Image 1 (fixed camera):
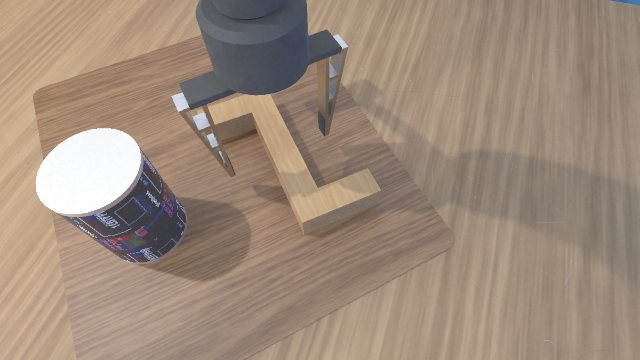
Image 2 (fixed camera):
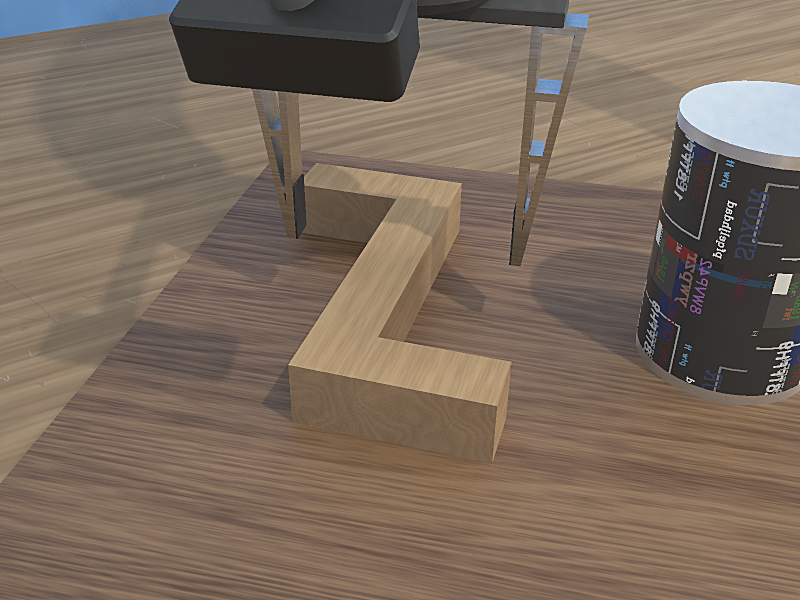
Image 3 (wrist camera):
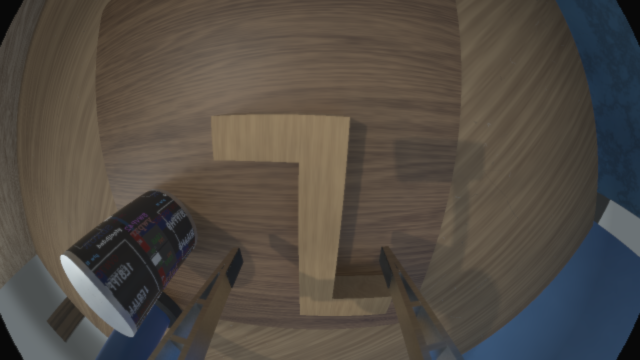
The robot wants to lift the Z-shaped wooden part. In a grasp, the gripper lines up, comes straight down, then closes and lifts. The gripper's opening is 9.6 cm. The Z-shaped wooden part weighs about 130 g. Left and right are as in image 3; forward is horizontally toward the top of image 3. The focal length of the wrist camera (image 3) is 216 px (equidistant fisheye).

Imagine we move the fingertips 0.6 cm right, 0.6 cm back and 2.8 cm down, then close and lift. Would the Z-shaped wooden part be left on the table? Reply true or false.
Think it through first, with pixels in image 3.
Open fingertips: [260, 239] and [378, 237]
Their height above the table: 0.6 cm
Way in: clear.
The fingers overlap it by 2.2 cm from their tips.
Width at the pads: 2.7 cm
Once gripped, the pads press on it head-on.
Weight: about 130 g
Center of mass: [318, 234], 1.1 cm horizontally from the middle of where it's gripped
The pads can hold that.
Answer: false

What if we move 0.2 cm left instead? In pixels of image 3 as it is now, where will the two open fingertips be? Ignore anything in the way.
[239, 254] and [377, 254]

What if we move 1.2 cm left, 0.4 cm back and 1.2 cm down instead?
[233, 247] and [360, 248]

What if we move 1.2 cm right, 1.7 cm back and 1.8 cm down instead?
[266, 257] and [386, 254]

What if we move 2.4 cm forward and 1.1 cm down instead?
[240, 217] and [381, 215]
